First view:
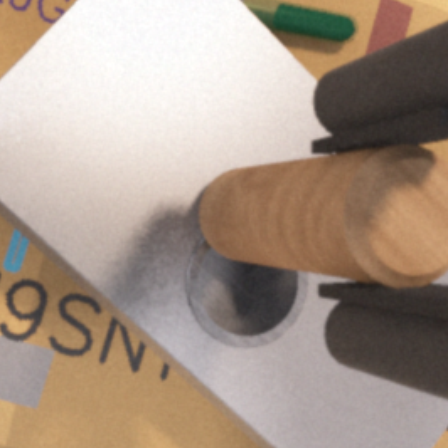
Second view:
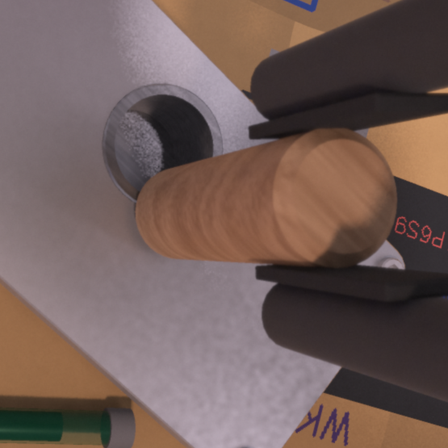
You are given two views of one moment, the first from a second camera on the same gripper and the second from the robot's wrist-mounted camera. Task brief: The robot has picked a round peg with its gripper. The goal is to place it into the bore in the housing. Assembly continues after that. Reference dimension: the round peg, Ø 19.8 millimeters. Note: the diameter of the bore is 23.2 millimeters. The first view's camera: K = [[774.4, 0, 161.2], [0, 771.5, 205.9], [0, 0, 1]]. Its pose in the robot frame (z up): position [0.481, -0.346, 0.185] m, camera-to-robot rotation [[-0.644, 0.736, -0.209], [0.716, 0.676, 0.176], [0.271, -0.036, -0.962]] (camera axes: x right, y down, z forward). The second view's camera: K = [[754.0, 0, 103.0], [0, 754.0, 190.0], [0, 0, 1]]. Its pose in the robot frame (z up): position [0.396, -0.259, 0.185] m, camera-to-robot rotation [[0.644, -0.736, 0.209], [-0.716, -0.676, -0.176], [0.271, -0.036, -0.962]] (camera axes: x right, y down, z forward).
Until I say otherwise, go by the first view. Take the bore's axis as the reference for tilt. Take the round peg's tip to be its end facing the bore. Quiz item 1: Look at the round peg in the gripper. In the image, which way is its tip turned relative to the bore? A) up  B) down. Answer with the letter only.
A

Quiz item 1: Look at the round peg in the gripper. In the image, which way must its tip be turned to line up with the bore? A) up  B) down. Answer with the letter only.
B

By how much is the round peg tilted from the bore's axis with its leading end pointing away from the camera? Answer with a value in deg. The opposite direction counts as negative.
0

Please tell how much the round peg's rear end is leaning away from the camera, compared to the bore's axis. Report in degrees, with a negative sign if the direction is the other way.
0

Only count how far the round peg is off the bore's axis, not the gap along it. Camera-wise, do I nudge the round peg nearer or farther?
farther
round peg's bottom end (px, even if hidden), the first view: (239, 214)
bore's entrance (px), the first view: (249, 282)
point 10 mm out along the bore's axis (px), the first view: (267, 285)
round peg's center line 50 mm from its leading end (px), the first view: (361, 215)
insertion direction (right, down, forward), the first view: [-0.27, 0.04, 0.96]
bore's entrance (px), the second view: (165, 146)
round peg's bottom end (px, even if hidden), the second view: (175, 213)
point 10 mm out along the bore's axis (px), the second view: (181, 142)
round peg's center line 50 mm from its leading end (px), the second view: (291, 201)
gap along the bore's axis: 0.4 mm
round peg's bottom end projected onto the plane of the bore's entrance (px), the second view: (174, 213)
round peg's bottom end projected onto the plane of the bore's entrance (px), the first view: (239, 214)
